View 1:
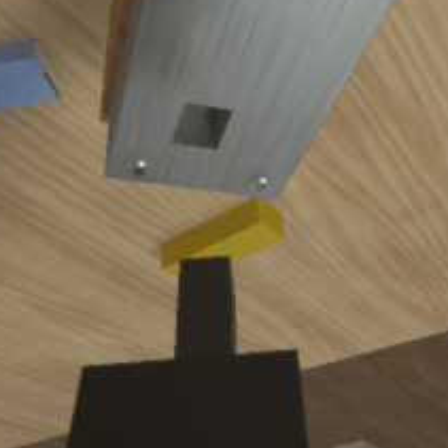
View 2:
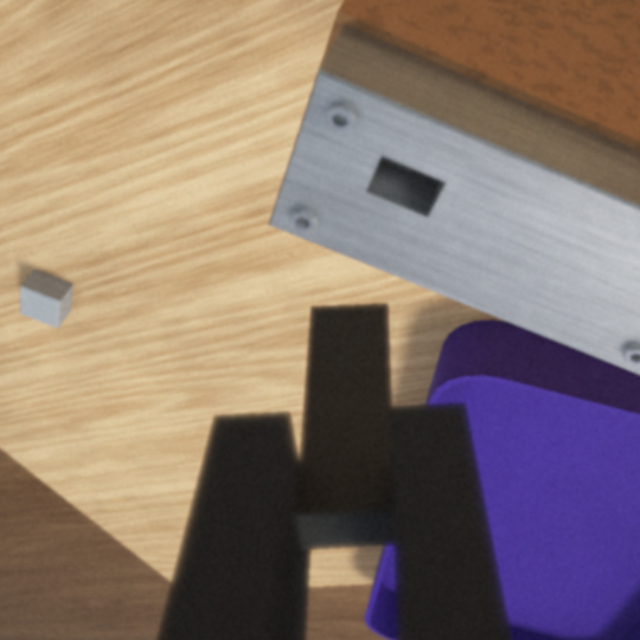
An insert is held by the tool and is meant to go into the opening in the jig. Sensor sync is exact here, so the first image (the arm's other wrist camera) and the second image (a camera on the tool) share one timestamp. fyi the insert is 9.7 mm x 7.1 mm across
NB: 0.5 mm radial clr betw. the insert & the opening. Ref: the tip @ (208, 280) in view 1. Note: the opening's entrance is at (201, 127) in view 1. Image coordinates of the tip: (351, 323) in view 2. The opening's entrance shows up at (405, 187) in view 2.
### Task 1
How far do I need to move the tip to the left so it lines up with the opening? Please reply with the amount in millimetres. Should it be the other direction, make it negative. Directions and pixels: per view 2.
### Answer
-1
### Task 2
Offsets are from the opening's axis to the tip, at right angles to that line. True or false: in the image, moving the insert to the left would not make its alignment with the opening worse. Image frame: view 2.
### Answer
False
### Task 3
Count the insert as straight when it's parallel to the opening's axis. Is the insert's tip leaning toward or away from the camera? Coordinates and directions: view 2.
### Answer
It's leaning away from the camera.
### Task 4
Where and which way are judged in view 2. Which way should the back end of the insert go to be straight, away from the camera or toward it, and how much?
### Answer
Away from the camera, 4 degrees.
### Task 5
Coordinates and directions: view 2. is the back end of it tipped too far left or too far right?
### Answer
right
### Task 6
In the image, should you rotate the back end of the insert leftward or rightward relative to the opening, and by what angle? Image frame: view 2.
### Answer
Leftward, 14°
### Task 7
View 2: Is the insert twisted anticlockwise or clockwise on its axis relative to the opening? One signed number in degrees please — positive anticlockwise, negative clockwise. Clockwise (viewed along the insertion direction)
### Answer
20
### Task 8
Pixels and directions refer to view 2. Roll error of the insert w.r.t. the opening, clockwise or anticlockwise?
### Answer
Anticlockwise
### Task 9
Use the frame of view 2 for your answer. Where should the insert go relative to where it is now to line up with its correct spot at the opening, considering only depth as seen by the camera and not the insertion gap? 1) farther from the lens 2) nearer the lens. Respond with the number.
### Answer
2
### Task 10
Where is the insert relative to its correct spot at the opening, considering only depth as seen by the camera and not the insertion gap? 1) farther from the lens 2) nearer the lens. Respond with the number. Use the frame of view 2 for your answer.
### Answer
1
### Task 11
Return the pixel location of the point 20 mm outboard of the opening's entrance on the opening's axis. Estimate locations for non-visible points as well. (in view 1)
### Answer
(203, 229)
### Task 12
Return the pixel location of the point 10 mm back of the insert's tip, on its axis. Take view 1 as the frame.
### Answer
(207, 336)
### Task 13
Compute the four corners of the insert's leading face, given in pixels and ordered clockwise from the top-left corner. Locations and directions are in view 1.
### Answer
(179, 259), (230, 255), (235, 299), (188, 303)
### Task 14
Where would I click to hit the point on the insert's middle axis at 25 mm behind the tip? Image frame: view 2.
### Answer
(347, 506)
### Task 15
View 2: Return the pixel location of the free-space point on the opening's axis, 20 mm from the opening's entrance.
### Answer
(374, 278)
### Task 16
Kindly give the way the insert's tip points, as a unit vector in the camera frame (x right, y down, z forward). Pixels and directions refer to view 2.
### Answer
[-0.06, -0.64, 0.77]
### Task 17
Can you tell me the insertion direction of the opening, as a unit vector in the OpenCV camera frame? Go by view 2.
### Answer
[0.18, -0.63, 0.75]
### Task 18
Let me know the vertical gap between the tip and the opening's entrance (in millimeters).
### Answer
28 mm
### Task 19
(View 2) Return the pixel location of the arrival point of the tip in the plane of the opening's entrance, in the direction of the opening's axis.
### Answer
(398, 189)
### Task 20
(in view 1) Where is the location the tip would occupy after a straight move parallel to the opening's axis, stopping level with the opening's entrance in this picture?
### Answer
(205, 131)
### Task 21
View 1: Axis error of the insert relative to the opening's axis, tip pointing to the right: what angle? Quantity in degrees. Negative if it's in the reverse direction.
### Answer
2
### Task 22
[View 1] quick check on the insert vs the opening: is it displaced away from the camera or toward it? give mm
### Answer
away from the camera, 1 mm
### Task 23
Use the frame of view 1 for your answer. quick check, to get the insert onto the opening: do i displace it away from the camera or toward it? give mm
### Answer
toward the camera, 1 mm
